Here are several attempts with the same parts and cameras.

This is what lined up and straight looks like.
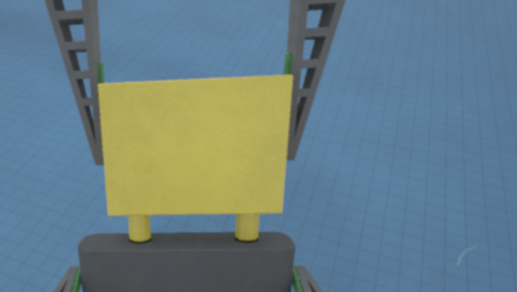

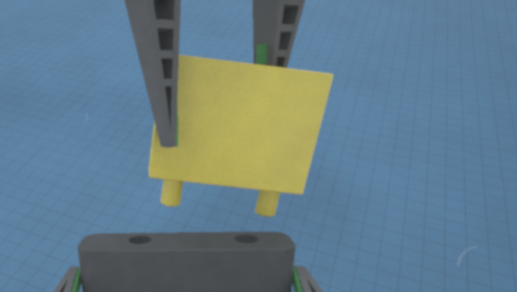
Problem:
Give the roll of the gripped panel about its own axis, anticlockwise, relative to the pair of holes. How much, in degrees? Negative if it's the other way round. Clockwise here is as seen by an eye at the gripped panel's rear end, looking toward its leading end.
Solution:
6
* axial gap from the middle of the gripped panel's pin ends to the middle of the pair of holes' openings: 5.4 mm

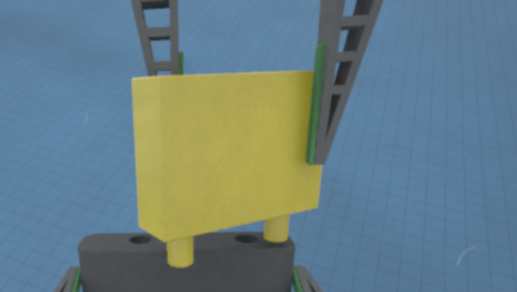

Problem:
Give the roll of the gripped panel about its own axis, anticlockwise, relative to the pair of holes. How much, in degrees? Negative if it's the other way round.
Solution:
32
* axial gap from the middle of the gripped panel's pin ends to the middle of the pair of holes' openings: 1.3 mm

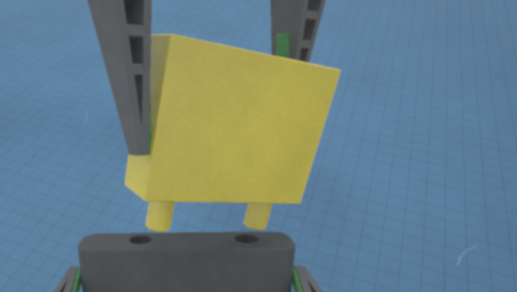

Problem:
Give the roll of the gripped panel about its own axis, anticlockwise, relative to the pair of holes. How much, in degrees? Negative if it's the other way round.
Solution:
29
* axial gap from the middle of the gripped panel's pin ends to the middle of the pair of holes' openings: 7.8 mm

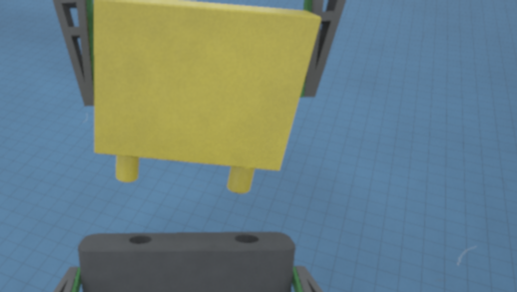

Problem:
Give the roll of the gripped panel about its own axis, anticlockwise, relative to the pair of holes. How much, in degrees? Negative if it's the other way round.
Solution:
0
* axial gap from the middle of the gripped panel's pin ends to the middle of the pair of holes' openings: 20.9 mm
